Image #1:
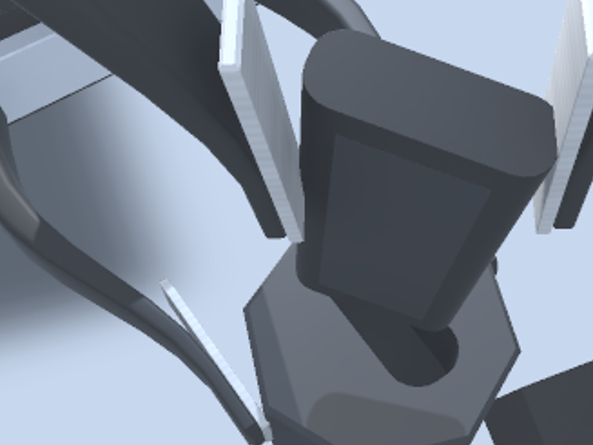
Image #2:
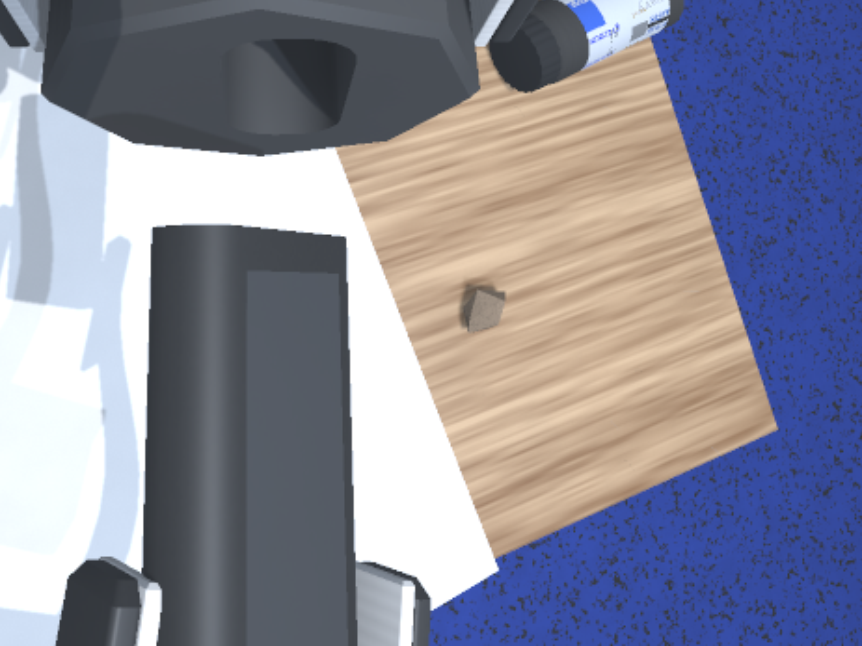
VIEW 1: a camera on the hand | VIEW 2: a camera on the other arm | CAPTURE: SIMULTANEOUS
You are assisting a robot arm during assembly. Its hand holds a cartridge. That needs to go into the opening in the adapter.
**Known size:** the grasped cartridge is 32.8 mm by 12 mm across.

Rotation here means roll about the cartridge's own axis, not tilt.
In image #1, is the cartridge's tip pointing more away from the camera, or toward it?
away

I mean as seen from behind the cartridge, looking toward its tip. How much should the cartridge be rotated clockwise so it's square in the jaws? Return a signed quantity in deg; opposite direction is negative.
-19.3
